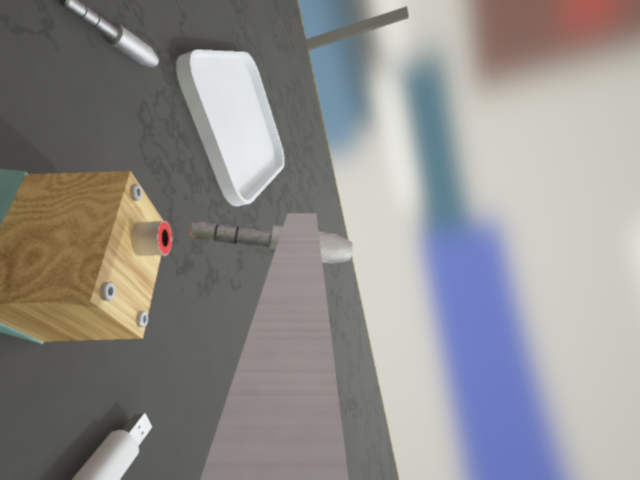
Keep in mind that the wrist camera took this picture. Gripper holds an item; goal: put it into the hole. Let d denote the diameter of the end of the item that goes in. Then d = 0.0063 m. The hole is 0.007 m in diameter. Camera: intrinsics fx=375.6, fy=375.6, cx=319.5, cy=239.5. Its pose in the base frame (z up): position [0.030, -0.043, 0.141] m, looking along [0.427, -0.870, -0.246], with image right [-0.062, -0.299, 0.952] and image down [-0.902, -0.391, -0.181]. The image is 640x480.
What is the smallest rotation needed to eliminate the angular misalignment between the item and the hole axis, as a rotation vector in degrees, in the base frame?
[-10, 6, 1]
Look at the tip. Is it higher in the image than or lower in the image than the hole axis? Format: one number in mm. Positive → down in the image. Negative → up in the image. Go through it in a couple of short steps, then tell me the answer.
Tip at [190, 229], hole at [165, 238]
Gap along the axis ≈ 10.4 mm
Pushed straight in, it lands at [162, 230]
Its miss has a component of 8.0 px up in the image
Scale that way ≈ 2.68 px/mm
Offset = 8.0 / 2.68 = 3.0 mm
Final answer: -3.0
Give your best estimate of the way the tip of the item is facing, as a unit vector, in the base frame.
[0.13, 0.45, -0.88]
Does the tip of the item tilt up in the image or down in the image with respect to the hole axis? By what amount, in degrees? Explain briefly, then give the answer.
Tip at [190, 229]
50 mm back along its center line: [323, 247]
If it were straight, that would be at [325, 225]
The difference has a component of 22.5 px down in the image
At about 2.63 px/mm, that's 22.5 / 2.63 = 8.6 mm
Its back end leans asin(8.6 / 50) = 10° that way, so its tip points up in the image
Final answer: 10° up
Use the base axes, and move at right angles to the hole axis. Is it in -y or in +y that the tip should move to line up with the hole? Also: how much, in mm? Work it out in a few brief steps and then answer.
Move down in the image ≈ 3.0 mm, along [-0.89, -0.43, -0.16]
Move away from the camera ≈ 1.6 mm, along [0.45, -0.86, -0.24]
y: 3.0 × -0.43 + 1.6 × -0.86 = -2.7 mm
Final answer: 2.7 mm -y
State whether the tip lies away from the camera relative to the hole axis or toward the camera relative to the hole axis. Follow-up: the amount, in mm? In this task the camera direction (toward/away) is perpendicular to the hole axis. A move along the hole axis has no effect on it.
1.6 mm toward
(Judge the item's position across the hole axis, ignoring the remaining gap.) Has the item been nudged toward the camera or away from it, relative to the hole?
Toward it
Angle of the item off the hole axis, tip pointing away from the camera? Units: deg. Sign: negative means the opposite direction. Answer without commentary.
-6
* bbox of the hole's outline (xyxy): [161, 228, 168, 247]
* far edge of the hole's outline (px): [168, 237]
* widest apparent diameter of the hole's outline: 18 px
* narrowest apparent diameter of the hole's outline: 8 px
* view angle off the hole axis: 68°
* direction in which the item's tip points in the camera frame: [-0.98, -0.14, -0.12]
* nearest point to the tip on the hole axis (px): [192, 237]
